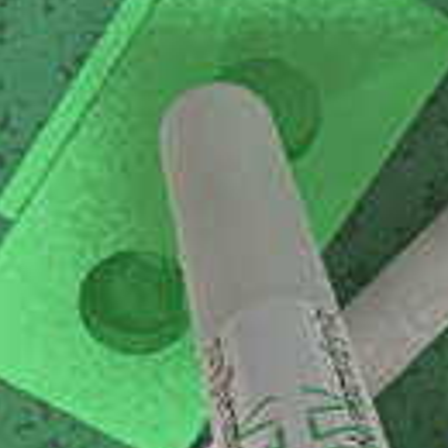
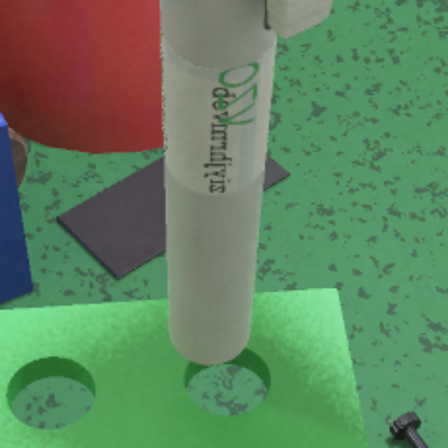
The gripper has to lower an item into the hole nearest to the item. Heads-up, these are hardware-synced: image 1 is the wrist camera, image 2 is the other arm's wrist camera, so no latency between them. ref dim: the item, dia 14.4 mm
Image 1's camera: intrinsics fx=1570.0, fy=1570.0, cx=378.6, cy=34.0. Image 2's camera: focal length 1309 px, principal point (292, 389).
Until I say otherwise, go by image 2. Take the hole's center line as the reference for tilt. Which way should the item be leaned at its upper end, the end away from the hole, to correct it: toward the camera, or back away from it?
Back away from it

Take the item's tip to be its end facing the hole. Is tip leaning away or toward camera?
away

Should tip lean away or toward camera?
toward

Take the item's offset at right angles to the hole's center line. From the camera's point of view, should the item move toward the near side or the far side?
Toward the near side.

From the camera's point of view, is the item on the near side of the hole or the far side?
The far side.

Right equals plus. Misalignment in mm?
-3.5 mm

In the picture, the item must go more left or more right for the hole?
More right

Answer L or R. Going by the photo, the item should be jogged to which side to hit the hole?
R
